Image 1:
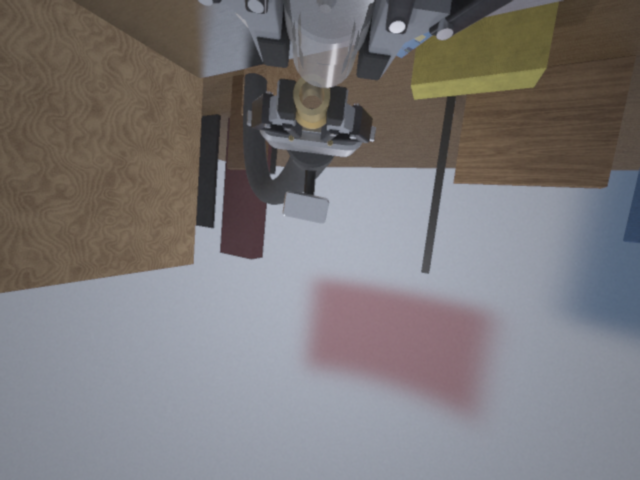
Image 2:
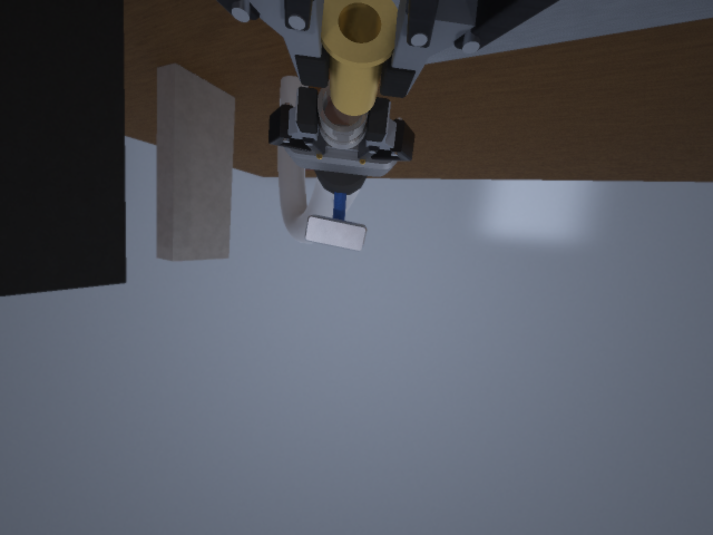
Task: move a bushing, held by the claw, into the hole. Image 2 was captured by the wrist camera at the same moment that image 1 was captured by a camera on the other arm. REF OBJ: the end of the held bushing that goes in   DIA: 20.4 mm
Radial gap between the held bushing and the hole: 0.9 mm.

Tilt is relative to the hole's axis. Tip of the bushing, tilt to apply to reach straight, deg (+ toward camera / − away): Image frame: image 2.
-14°
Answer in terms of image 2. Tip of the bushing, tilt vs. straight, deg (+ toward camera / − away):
14°
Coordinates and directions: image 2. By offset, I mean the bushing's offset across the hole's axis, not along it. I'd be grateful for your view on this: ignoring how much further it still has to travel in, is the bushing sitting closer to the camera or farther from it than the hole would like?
closer
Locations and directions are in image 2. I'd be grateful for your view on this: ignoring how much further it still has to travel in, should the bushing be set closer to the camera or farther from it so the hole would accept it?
farther
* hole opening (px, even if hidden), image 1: (323, 55)
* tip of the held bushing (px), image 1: (311, 95)
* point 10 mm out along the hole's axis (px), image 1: (322, 69)
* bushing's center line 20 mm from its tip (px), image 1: (312, 102)
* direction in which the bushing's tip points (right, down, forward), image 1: [0.02, 0.31, -0.95]
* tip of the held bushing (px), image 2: (353, 93)
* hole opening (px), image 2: (343, 104)
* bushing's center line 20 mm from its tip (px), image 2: (356, 55)
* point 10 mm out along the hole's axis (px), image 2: (343, 95)
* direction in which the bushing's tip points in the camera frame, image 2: [-0.08, 0.07, 0.99]
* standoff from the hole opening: 25.9 mm
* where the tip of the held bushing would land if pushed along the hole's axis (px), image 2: (351, 115)
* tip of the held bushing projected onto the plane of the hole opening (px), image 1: (312, 66)
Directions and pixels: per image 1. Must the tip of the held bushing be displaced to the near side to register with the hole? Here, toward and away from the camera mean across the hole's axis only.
no
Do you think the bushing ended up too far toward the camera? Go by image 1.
Yes
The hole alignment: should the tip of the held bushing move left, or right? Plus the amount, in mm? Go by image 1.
4.8 mm right
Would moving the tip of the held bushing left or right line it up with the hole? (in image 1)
right
